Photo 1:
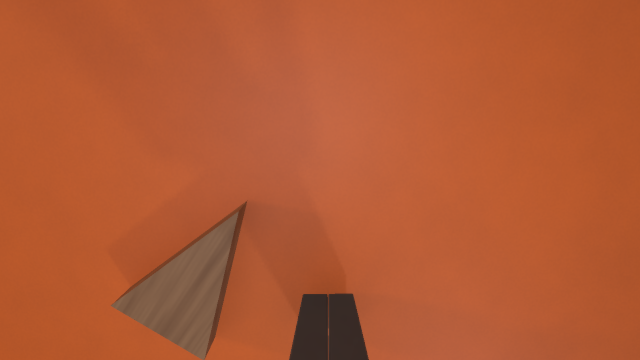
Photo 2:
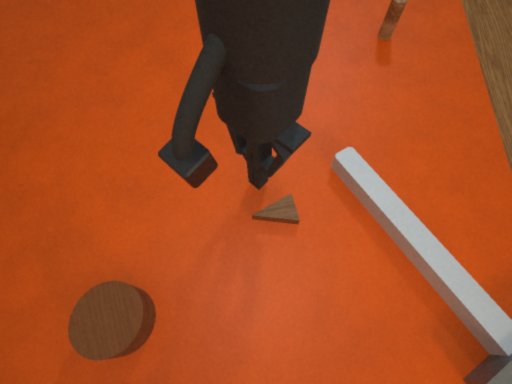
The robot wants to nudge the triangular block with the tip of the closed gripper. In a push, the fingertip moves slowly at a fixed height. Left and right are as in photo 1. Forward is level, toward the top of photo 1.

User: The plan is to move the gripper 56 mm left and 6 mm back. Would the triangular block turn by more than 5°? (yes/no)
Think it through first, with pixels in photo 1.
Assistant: The push goes from (328, 316) to (164, 331).
In photo 1, it goes mostly left.
The center of mass is at (190, 285).
The push's line passes below the center of mass.
Pushing left, below the center of mass, turns it clockwise.
Answer: yes

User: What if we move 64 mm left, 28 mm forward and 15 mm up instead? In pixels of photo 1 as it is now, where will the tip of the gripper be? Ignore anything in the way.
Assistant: (105, 255)
